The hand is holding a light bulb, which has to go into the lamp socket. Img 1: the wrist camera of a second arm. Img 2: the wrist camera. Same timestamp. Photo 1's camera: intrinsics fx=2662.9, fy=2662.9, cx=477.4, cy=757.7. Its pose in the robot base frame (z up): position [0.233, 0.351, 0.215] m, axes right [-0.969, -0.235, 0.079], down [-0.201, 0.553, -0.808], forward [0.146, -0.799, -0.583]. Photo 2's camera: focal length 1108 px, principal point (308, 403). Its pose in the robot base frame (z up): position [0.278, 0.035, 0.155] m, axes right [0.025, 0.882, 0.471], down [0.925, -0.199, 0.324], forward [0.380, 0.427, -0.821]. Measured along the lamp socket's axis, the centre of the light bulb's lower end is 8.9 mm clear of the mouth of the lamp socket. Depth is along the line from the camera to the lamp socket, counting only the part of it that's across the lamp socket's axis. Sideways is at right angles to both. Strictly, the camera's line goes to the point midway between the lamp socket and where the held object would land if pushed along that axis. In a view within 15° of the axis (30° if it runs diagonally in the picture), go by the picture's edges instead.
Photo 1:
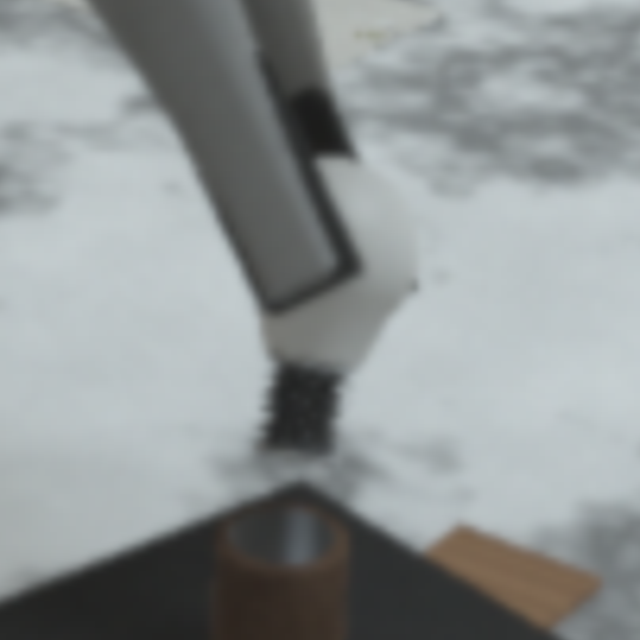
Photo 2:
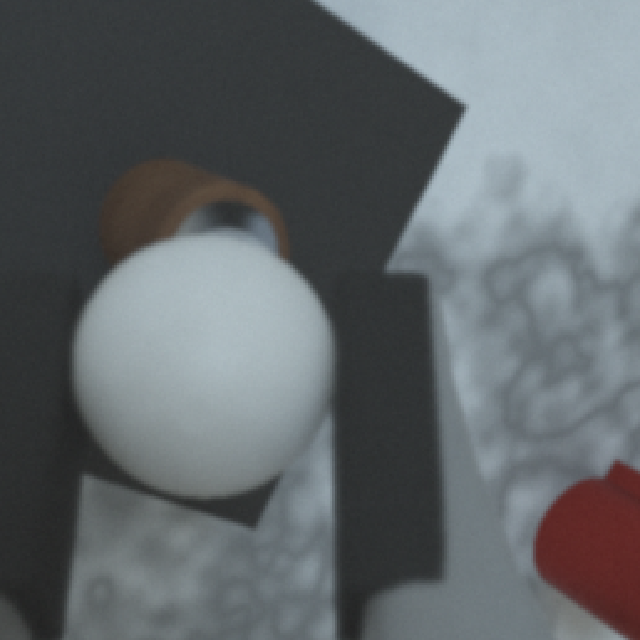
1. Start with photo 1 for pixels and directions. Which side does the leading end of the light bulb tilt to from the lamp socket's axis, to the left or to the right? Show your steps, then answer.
Leading end at (293, 457)
30 mm back along its center line: (339, 209)
If it were straight, that would be at (304, 228)
The difference has a component of 35.6 px to the right
At about 8.57 px/mm, that's 35.6 / 8.57 = 4.2 mm
Its back end leans asin(4.2 / 30) = 8° that way, so its leading end points to the left
So: left

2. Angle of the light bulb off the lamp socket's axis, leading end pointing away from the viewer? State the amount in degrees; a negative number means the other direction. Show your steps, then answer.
If it were straight, the light bulb would be seen about 60° from end-on
It's seen about 87° from end-on
Its back end leans 87 - 60 = 27° away from the viewer, so its leading end points toward the viewer
So: -27

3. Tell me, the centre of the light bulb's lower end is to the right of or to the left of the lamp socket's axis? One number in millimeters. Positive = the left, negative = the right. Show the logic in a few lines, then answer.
Leading end at (293, 457), lamp socket at (282, 535)
Gap along the axis ≈ 8.9 mm
Pushed straight in, it lands at (291, 520)
Its miss has a component of 7.8 px to the right
Scale that way ≈ 8.19 px/mm
Offset = 7.8 / 8.19 = 1.0 mm
So: -1.0

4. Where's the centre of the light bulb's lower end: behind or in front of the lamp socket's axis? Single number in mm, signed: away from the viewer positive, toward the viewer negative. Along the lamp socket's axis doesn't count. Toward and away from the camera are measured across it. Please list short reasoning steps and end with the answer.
Photo 1: leading end at (293, 457), lamp socket at (282, 535)
Photo 2: leading end at (227, 283), lamp socket at (224, 258)
Let g be the gap along the axis, d the offset away from photo 1's camera, and s the offset to the right in photo 1
s ≈ 1.0 mm
In photo 1 it looks 9.5 mm out along the axis: 0.86 g + 0.52 d = 9.5
In photo 2 it looks 1.4 mm out along the axis: 0.46 g - 0.58 d - 0.67 s = 1.4
Solving: g = 8.9 mm, d = 3.5 mm
So: 3.5
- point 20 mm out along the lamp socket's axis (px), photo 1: (288, 389)
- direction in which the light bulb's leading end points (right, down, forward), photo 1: [-0.19, 0.97, 0.14]
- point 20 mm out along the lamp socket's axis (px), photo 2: (310, 303)
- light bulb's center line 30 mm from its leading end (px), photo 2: (200, 387)
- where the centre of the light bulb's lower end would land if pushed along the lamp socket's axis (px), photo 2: (193, 264)

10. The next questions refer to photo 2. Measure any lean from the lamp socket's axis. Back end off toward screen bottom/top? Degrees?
Toward screen bottom, 15°

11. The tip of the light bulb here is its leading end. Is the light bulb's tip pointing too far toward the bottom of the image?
No

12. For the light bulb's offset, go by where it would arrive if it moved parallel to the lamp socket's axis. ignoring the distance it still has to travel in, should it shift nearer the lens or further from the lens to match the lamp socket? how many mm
further from the lens, 3.0 mm
